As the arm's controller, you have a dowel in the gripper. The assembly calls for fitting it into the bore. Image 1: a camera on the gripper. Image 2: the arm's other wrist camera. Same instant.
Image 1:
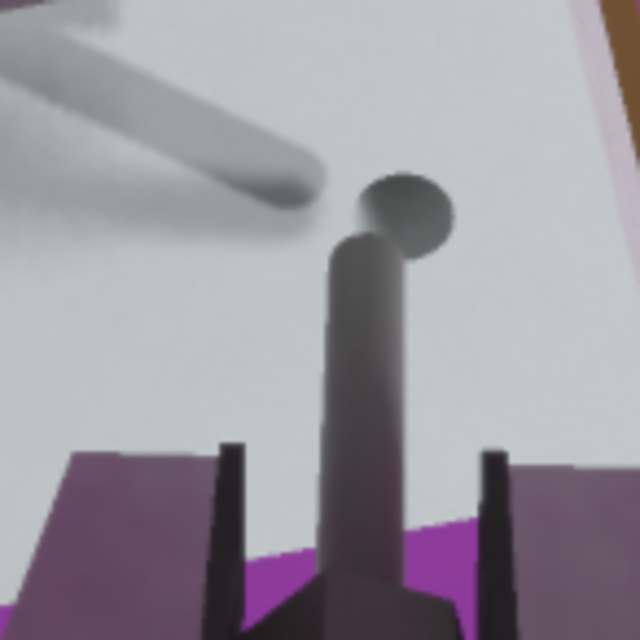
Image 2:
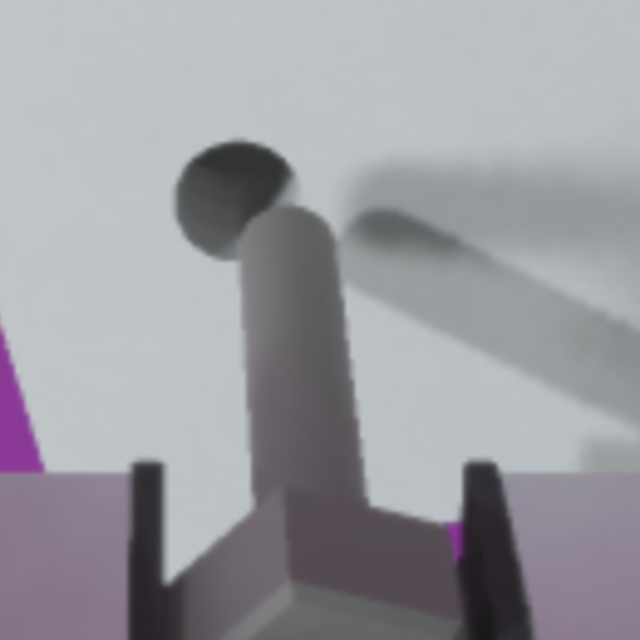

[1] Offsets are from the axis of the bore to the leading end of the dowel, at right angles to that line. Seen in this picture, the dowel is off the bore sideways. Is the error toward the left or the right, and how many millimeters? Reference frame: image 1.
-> Toward the left, 2.2 mm

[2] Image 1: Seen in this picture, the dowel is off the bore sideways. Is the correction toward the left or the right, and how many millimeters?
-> Toward the right, 2.2 mm

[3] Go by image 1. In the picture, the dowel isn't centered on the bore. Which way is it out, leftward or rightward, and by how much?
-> Leftward, 2.2 mm

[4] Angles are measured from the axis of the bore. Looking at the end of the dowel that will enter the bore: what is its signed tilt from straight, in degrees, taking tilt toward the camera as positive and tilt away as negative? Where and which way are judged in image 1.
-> -2°

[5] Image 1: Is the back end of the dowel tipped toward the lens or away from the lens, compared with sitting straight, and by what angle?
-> Toward the lens, 2°

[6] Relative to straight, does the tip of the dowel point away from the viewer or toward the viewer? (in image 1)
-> away
